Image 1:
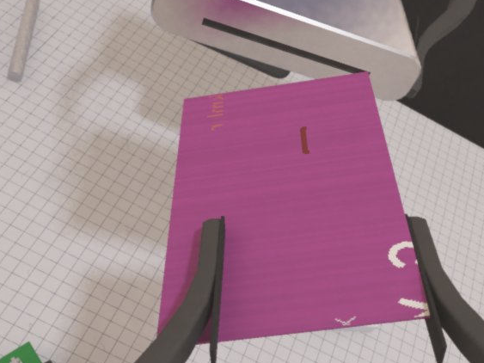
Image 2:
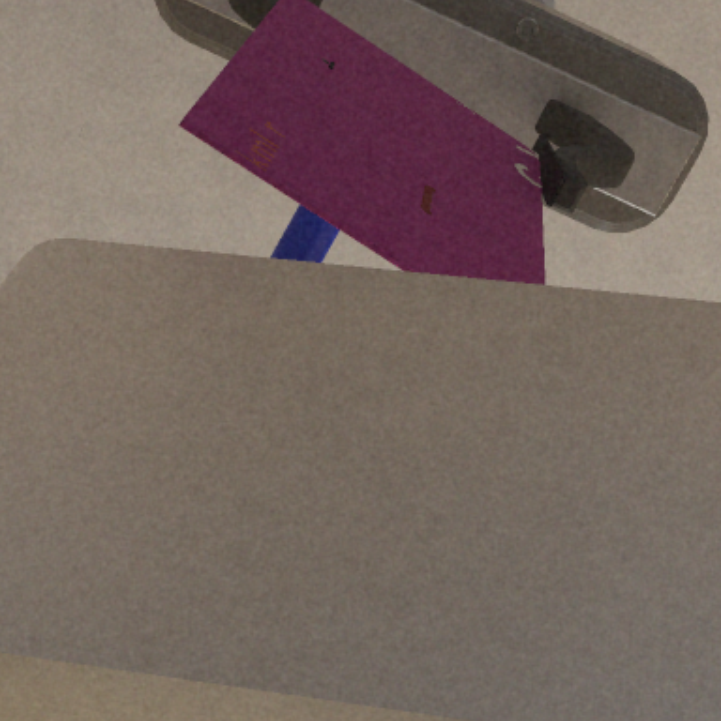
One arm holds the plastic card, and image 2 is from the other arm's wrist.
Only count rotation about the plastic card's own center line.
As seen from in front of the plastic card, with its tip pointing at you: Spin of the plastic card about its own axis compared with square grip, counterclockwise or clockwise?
clockwise
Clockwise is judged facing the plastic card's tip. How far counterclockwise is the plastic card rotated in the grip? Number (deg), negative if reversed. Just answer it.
-8
